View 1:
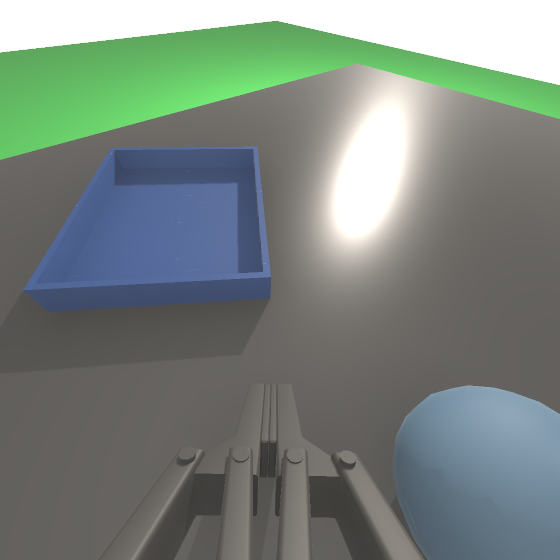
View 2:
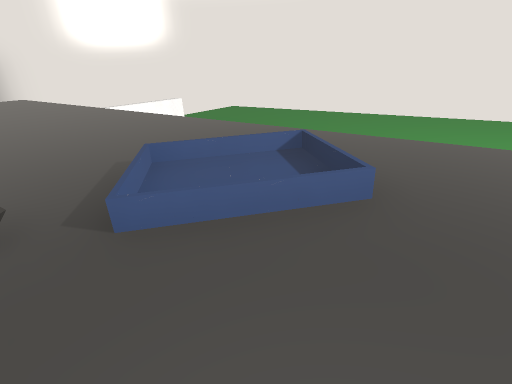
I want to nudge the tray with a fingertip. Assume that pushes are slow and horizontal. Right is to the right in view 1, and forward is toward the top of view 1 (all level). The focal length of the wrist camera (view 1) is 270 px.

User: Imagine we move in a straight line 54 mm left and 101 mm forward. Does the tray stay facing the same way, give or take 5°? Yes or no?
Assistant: Yes

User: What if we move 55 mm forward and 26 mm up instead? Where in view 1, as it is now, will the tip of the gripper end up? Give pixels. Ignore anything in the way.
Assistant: (273, 264)

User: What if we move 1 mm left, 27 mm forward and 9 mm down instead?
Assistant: (268, 349)

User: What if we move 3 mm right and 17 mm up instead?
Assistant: (278, 385)

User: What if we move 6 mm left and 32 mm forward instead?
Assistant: (260, 331)
